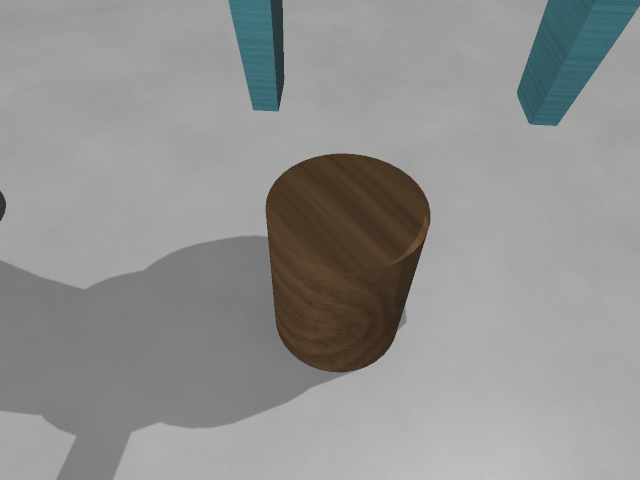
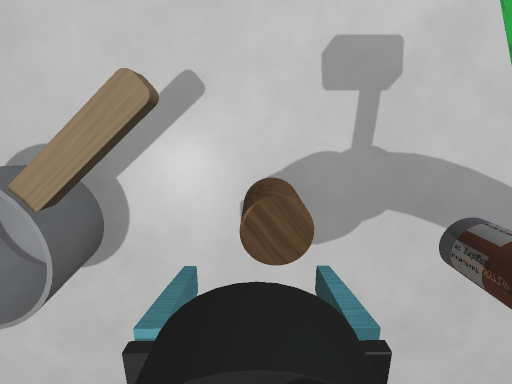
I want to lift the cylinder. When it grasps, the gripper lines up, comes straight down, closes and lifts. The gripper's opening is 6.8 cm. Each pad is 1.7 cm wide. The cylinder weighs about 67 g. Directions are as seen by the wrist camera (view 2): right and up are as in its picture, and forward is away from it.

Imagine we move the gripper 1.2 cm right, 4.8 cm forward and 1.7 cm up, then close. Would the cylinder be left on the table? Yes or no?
No

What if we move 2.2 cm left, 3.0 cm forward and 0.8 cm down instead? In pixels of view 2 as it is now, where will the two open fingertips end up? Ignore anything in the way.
(175, 275) and (273, 274)

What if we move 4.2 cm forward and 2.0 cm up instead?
(210, 231) and (302, 231)
